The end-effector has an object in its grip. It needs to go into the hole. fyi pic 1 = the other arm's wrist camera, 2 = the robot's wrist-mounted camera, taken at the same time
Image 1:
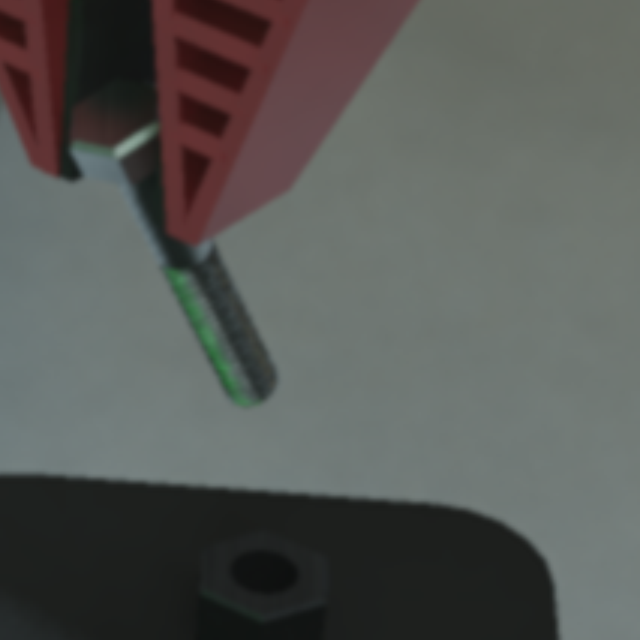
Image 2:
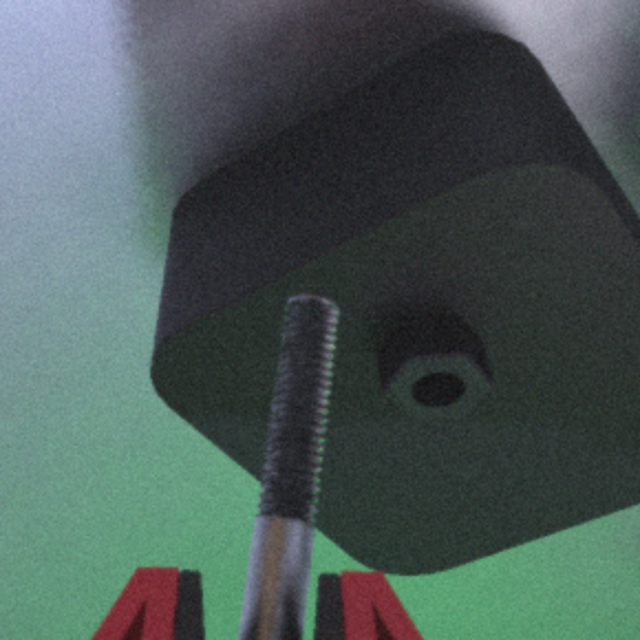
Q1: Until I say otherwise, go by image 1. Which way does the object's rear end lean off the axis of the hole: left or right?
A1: left

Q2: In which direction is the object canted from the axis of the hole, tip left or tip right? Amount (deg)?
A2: 20° right

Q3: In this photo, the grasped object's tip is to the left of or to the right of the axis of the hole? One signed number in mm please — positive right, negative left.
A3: -2.8

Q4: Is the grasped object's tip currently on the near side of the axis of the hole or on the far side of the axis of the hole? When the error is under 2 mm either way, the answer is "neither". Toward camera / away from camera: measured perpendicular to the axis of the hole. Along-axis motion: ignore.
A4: far side

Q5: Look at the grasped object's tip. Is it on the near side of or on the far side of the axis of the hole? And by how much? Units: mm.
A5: 24.9 mm to the far side

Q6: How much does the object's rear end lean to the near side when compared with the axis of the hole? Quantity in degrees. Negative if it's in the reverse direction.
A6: 16

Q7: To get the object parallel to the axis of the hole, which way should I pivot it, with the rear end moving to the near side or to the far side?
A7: far side

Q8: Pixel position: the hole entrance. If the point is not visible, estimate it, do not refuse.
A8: (264, 572)

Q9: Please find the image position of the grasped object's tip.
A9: (252, 385)

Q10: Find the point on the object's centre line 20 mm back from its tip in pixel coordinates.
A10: (191, 263)

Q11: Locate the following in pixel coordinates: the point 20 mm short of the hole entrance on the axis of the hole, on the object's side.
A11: (279, 408)

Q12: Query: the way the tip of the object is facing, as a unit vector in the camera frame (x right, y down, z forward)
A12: [0.41, 0.61, 0.67]

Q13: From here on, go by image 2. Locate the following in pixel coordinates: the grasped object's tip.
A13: (312, 304)

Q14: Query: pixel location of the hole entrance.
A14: (438, 390)

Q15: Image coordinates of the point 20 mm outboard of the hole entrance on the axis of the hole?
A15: (467, 540)

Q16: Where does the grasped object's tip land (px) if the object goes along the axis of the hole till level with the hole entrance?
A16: (311, 278)

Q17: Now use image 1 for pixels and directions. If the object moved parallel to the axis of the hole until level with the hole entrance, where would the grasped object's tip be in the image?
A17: (250, 417)
